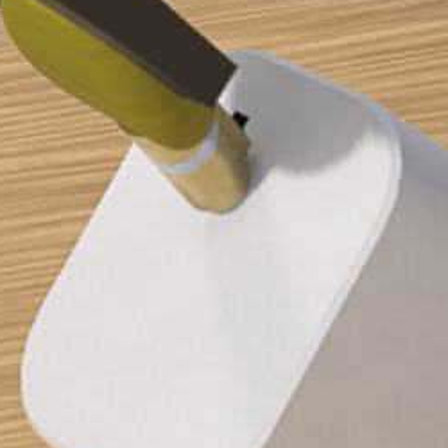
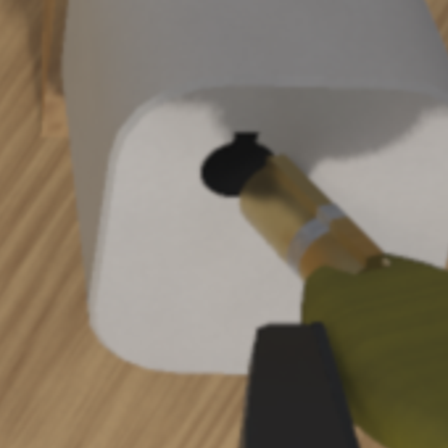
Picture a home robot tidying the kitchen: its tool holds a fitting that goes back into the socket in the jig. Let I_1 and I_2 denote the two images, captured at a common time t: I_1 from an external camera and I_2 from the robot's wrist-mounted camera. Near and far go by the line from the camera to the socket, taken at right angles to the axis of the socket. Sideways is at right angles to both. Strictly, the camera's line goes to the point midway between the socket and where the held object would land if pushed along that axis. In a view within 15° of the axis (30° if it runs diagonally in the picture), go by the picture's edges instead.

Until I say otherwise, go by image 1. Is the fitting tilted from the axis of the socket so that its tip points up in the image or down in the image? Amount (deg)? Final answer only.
Down, 10 degrees
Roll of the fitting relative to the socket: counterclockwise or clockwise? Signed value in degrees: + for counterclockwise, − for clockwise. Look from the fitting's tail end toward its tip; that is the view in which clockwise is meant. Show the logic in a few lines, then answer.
Across its tip, its midline runs from (193, 215) to (242, 144)
Matched to the socket, that would run from (193, 215) to (242, 144)
So it's rolled about 0°
So: 0
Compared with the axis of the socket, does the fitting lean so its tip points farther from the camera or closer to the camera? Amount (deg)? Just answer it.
Farther, 19 degrees
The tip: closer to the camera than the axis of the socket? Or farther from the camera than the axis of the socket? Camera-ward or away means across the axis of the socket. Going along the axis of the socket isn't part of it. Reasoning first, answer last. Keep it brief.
Image 1: tip at (217, 179), socket at (217, 159)
Image 2: tip at (269, 192), socket at (238, 169)
Let g be the gap along the axis, d the offset away from image 1's camera, and s the offset downward in image 1
s ≈ 1.6 mm
In image 1 it looks -1.0 mm out along the axis: 0.76 g + 0.65 d = -1.0
In image 2 it looks 2.3 mm across the axis (right is positive): -0.93 d - 0.37 s = 2.3
Solving: g = 1.3 mm, d = -3.1 mm
So: Closer
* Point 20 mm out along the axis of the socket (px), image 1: (68, 69)
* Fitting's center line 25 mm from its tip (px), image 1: (114, 61)
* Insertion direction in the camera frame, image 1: [0.60, 0.40, 0.69]
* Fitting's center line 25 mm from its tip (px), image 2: (422, 353)
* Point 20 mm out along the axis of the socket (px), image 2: (275, 324)
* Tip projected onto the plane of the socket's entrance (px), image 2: (266, 183)
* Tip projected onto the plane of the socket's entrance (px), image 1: (227, 185)
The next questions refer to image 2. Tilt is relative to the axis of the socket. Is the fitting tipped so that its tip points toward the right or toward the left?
Its tip points toward the left.
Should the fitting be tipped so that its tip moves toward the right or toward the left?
Its tip should move toward the right.
